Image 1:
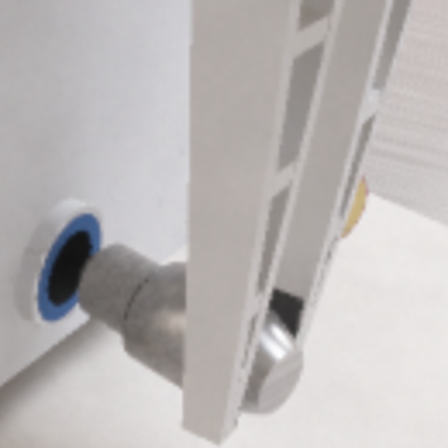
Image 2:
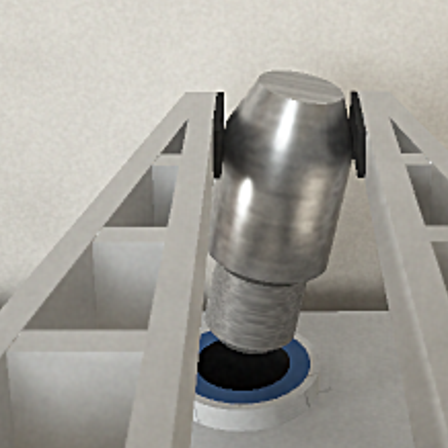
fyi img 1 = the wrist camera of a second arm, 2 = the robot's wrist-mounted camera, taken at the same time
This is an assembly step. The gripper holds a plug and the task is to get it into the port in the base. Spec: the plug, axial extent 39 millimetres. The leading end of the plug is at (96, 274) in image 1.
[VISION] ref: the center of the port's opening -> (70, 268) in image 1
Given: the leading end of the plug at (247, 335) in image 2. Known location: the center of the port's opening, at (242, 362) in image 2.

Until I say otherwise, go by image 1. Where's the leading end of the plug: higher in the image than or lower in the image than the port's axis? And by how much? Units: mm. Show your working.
Tip at (96, 274), port at (70, 268)
Gap along the axis ≈ 5.6 mm
Pushed straight in, it lands at (68, 262)
Its miss has a component of 4.7 px up in the image
Scale that way ≈ 5.94 px/mm
Offset = 4.7 / 5.94 = 0.8 mm
Answer: Higher, 0.8 mm

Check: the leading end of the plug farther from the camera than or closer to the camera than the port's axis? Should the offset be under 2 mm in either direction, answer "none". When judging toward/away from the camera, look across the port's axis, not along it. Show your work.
Image 1: tip at (96, 274), port at (70, 268)
Image 2: tip at (247, 335), port at (242, 362)
Let g be the gap along the axis, d the offset away from image 1's camera, and s the offset downward in image 1
s ≈ -0.8 mm
In image 1 it looks 4.4 mm out along the axis: 0.9 g + 0.43 d = 4.4
In image 2 it looks 0.7 mm across the axis (right is positive): -0.82 d + 0.58 s = 0.7
Solving: g = 5.6 mm, d = -1.4 mm
Answer: none

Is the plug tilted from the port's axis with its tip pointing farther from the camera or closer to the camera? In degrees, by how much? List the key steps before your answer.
If it were straight, the plug would be seen about 66° from end-on
It's seen about 57° from end-on
Its rear end leans 66 - 57 = 9° closer to the camera, so its tip points farther from the camera
Answer: Farther, 9°
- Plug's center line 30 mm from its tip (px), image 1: (237, 356)
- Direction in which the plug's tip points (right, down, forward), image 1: [-0.67, -0.41, 0.63]
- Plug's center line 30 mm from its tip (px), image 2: (288, 145)
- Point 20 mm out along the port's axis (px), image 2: (241, 240)
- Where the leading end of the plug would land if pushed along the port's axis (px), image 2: (247, 368)
